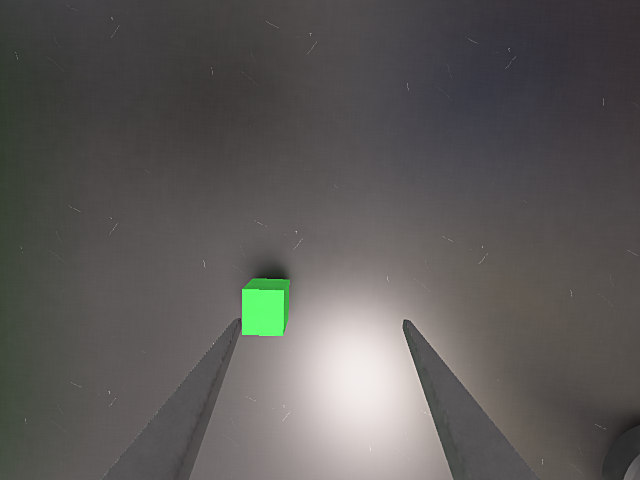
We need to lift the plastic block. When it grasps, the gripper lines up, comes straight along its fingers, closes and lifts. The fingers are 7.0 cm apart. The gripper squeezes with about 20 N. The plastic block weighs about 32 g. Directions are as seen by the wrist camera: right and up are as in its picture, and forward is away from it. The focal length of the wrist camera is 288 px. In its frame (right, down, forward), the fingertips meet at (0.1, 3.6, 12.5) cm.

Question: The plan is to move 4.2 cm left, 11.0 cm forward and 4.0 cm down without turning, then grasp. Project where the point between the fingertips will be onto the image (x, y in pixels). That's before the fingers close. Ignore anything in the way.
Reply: (270, 332)

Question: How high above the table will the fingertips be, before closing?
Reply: 1.0 cm

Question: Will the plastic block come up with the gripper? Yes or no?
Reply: No

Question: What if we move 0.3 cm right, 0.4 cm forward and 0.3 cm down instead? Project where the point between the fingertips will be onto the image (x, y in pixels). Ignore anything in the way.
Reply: (328, 327)

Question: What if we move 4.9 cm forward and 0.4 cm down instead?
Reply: (321, 306)

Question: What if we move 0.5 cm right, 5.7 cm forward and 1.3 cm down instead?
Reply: (328, 317)

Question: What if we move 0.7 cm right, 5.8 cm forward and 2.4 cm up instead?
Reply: (332, 258)
